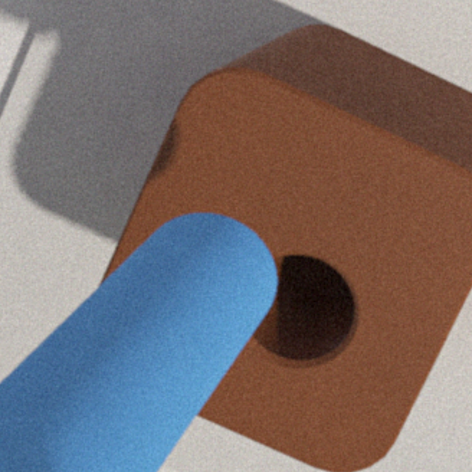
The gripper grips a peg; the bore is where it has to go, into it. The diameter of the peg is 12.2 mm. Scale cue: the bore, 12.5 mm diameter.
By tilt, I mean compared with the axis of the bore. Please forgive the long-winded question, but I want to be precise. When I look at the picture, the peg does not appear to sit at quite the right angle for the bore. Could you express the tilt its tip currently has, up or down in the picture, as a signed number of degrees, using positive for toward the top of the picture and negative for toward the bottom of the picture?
+5°
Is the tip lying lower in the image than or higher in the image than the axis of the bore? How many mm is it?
higher, 12.6 mm
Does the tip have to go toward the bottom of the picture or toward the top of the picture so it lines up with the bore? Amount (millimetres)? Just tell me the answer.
down, 12.6 mm
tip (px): (208,275)
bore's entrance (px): (296,310)
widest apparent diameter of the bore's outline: 114 px
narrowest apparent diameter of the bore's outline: 105 px
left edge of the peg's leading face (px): (140,276)
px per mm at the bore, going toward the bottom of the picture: 8.5
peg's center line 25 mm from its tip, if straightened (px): (79,400)
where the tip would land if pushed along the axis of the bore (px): (286,200)
